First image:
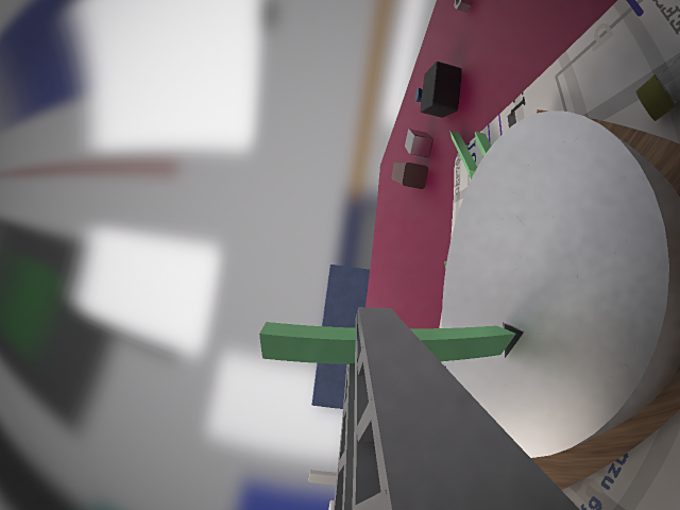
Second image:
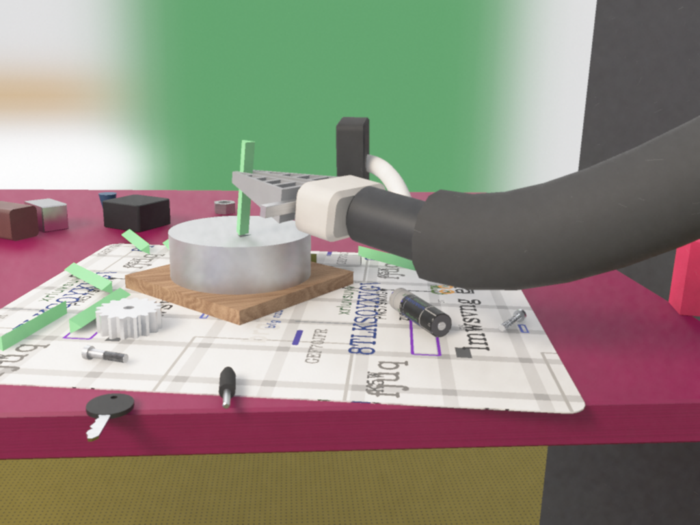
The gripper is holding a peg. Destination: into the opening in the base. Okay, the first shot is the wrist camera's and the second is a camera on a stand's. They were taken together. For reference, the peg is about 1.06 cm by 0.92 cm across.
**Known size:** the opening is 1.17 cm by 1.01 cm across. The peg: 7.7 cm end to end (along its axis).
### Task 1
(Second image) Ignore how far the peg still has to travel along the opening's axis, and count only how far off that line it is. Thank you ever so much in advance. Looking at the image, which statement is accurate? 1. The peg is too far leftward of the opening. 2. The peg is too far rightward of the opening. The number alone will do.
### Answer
1
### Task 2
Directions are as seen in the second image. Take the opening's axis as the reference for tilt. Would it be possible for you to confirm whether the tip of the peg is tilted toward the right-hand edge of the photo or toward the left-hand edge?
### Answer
It is tilted toward the left-hand edge.
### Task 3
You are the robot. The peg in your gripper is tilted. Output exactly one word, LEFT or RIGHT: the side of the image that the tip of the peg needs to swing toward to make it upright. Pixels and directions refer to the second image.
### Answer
RIGHT
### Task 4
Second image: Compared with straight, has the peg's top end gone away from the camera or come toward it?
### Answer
Toward
